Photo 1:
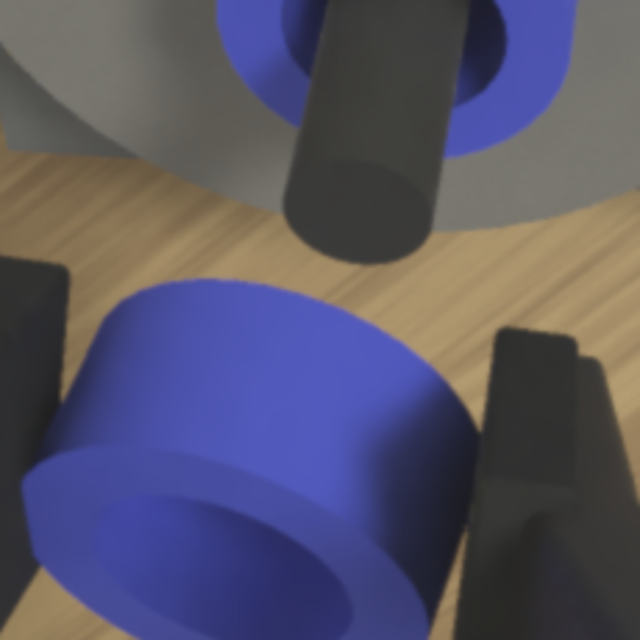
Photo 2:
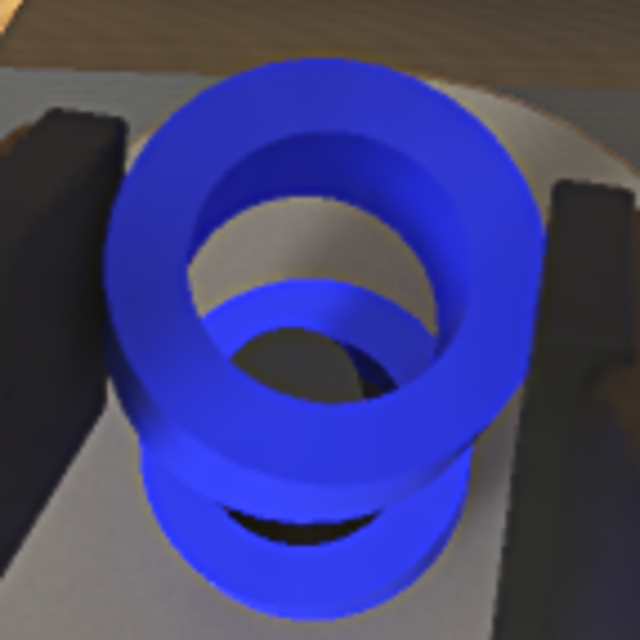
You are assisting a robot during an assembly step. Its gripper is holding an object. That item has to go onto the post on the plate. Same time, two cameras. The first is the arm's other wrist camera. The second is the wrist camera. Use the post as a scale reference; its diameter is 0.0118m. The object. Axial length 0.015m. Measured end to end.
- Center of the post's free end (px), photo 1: (357, 213)
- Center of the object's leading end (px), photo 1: (289, 410)
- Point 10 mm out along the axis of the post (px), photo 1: (338, 310)
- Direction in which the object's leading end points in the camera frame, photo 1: [0.27, -0.76, 0.59]
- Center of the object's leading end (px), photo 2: (308, 320)
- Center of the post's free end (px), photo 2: (288, 397)
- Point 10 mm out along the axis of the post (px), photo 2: (279, 374)
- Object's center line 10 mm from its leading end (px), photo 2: (324, 283)
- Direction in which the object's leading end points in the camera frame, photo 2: [-0.22, 0.32, 0.92]
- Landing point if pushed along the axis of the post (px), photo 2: (323, 367)
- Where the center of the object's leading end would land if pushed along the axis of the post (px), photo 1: (326, 234)
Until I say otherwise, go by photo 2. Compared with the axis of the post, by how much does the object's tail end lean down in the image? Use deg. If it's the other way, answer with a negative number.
-3
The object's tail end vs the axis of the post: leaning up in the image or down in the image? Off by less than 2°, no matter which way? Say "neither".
Up
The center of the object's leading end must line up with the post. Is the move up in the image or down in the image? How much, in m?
0.0026 m down
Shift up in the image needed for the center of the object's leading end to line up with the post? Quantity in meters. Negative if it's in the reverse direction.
-0.0026
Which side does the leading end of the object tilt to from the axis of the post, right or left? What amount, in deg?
10° left
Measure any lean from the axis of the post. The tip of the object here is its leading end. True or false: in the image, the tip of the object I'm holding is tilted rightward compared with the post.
False
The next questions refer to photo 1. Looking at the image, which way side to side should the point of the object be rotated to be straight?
Left
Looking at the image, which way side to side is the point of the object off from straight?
Right
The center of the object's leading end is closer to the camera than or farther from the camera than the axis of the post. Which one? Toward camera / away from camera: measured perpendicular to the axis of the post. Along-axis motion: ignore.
Farther
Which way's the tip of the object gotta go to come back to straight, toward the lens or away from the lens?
Away
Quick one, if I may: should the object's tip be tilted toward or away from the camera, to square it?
Away
